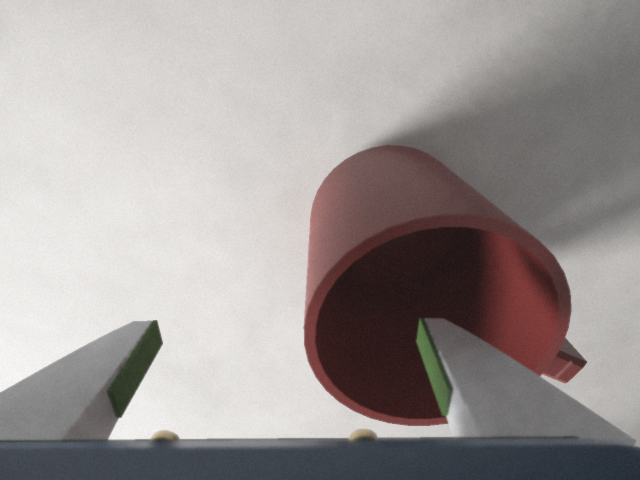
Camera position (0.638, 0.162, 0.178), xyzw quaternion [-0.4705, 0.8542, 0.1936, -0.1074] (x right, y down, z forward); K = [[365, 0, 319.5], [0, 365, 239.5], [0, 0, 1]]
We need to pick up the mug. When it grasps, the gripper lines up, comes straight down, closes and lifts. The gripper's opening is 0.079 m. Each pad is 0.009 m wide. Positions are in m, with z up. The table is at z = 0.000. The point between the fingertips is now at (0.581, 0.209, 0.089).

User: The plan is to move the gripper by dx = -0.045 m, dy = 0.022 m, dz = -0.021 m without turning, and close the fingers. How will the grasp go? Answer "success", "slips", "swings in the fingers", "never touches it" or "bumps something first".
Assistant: never touches it

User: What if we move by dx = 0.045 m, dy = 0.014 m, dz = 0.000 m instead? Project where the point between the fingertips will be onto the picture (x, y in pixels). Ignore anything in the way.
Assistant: (152, 242)

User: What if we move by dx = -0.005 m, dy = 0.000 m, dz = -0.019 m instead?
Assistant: (301, 305)

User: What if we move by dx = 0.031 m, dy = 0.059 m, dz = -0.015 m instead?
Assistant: (102, 313)

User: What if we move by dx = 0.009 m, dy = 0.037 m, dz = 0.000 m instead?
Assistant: (178, 360)
